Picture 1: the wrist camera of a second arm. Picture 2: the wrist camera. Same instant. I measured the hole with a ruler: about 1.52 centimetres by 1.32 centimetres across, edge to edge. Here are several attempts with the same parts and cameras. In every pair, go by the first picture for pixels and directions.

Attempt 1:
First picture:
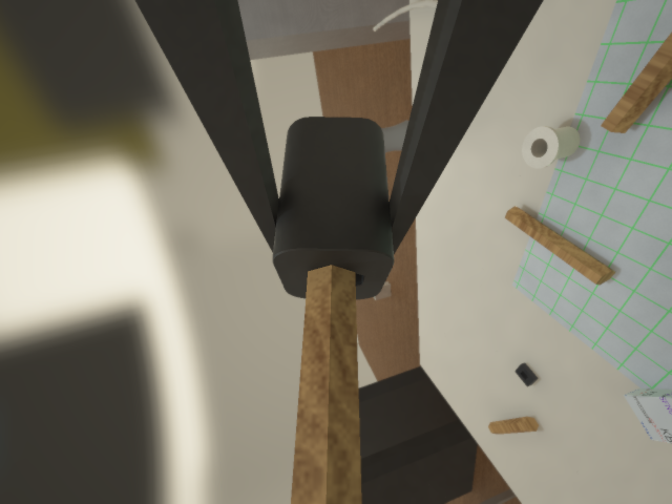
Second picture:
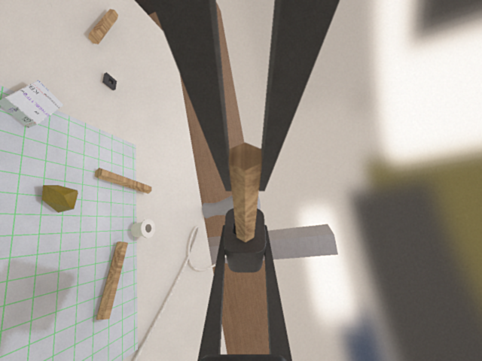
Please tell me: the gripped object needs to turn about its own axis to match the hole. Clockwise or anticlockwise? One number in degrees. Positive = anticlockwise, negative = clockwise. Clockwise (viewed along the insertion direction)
0
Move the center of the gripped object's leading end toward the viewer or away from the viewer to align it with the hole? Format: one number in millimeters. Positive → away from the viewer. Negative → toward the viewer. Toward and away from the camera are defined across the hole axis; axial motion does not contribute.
4.2
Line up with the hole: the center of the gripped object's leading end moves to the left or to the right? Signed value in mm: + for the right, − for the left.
2.6

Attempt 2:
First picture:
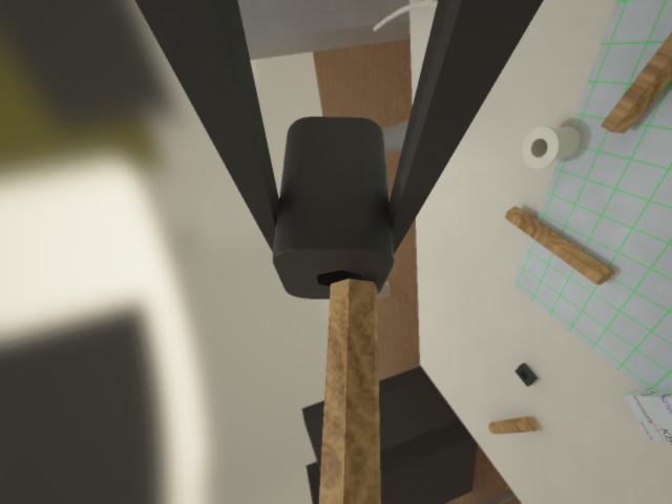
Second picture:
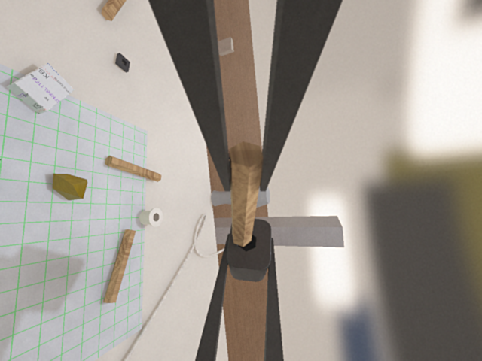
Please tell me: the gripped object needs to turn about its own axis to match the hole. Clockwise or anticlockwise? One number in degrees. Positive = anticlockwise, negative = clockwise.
-16
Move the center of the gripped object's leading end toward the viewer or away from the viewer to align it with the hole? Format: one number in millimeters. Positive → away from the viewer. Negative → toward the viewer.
-2.4
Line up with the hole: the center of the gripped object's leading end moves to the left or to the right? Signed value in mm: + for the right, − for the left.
-4.1
